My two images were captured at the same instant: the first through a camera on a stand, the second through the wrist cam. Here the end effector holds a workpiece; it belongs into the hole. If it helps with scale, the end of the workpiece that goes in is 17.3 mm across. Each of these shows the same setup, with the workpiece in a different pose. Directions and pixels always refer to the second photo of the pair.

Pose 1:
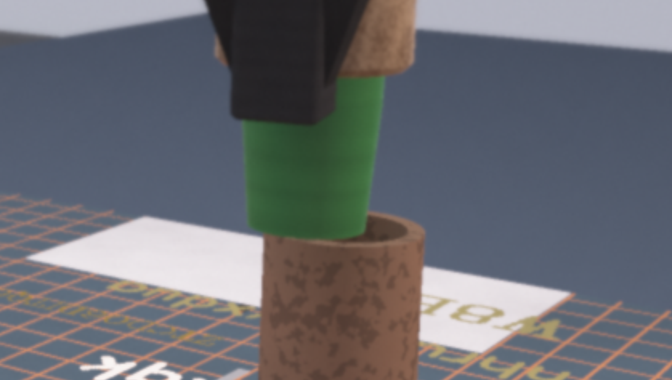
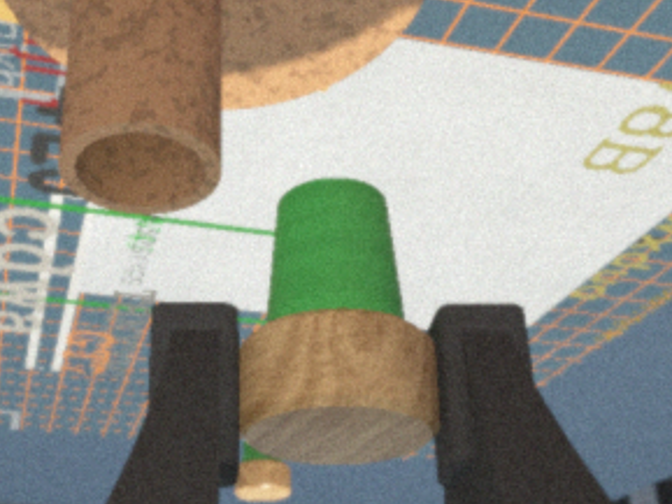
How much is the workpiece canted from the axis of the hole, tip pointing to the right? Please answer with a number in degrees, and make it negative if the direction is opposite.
1
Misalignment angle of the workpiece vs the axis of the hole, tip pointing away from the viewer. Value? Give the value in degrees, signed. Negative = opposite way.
0
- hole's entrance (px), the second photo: [140, 171]
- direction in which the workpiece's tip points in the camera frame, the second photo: [0.02, -0.91, 0.41]

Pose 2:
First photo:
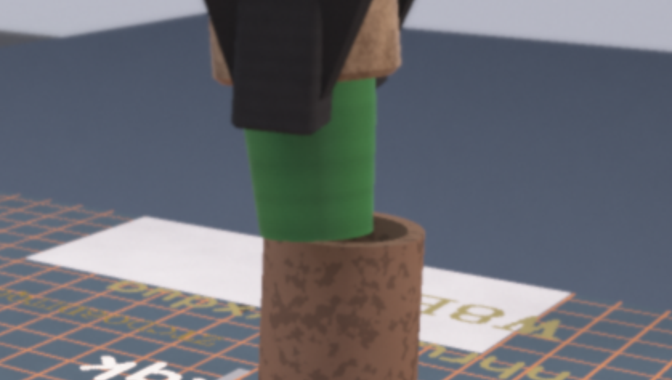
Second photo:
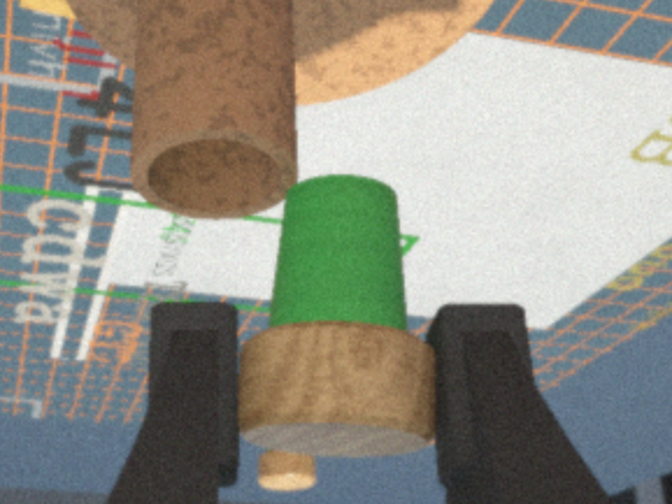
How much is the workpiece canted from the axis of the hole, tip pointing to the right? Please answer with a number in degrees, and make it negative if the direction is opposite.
4
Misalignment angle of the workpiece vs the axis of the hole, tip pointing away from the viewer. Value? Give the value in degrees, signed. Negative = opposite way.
-6
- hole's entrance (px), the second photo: [214, 178]
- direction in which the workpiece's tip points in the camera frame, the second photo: [0.06, -0.96, 0.27]

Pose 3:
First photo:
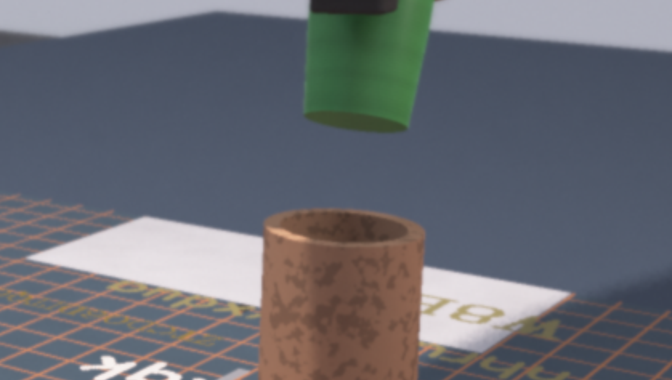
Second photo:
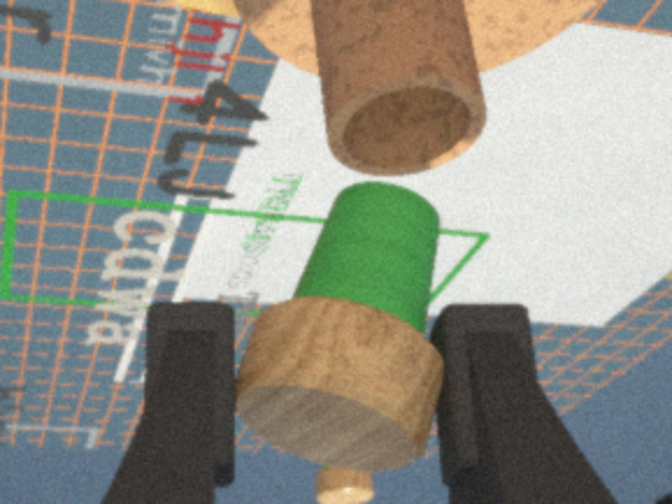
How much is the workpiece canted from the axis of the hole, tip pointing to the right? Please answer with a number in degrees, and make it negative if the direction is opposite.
20
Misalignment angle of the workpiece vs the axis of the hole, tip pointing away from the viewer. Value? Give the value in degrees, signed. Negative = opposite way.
6
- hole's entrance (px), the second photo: [406, 130]
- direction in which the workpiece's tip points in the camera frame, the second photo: [0.30, -0.85, 0.43]

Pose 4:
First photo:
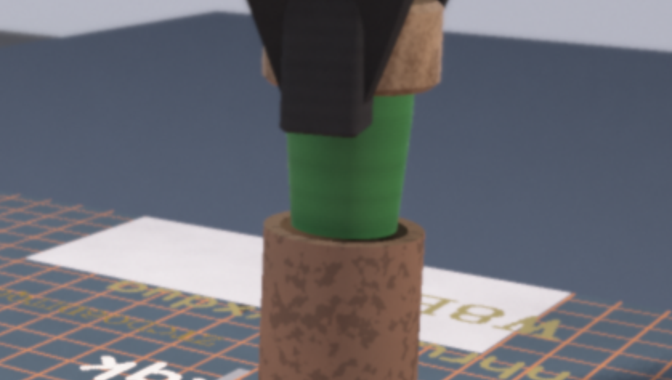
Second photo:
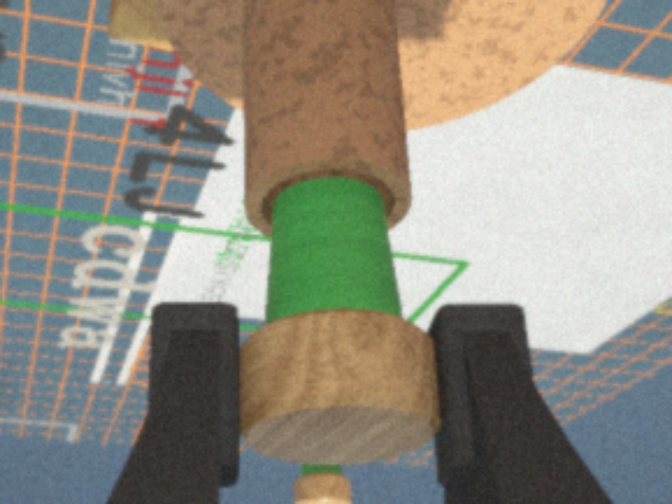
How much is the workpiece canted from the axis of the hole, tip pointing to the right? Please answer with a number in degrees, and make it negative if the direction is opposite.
0
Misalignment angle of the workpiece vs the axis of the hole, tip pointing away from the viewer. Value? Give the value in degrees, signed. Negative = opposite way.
0
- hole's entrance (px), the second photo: [327, 206]
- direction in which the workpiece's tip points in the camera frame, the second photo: [0.00, -0.91, 0.41]

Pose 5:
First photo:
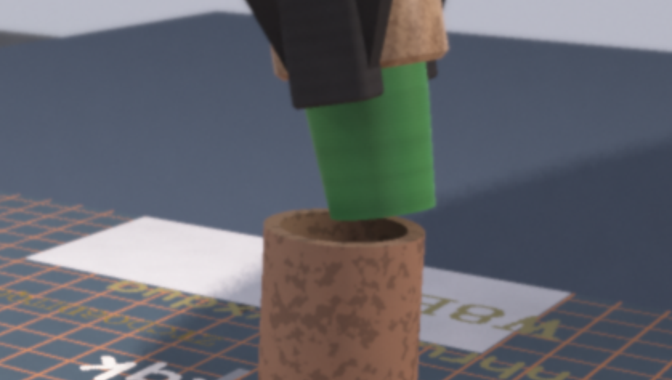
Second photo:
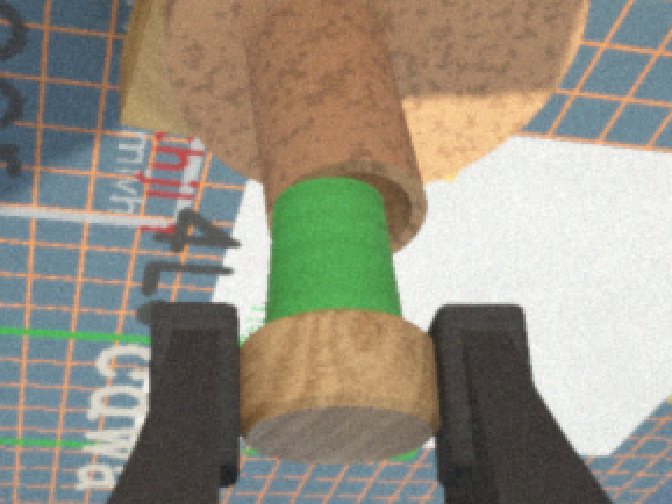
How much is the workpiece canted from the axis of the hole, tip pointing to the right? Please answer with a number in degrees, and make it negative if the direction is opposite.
6
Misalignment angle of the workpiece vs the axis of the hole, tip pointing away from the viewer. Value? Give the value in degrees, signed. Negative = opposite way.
-11
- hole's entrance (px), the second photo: [347, 219]
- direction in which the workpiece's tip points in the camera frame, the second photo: [0.00, -0.91, 0.41]

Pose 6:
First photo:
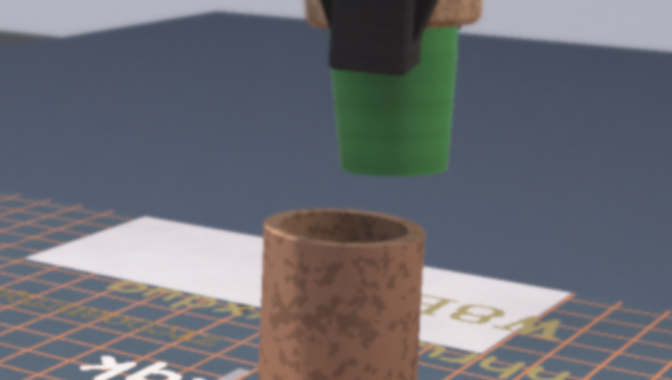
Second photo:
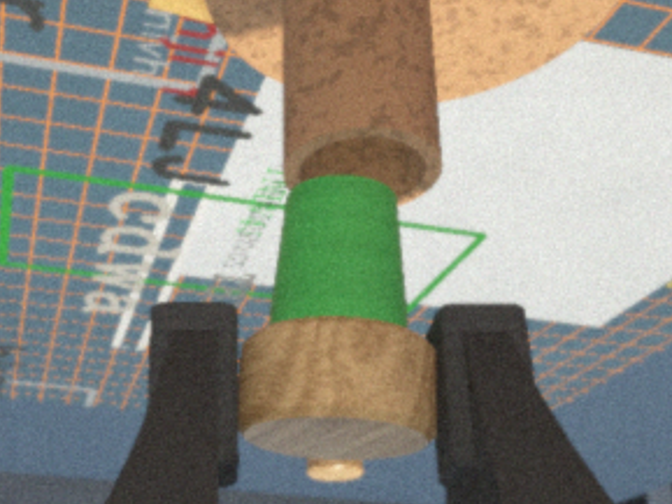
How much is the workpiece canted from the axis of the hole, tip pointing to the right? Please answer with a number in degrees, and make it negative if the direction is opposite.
3
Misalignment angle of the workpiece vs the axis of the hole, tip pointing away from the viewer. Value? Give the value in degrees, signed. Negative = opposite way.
-3
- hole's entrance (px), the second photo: [361, 173]
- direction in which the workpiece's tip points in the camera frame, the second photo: [0.06, -0.94, 0.32]
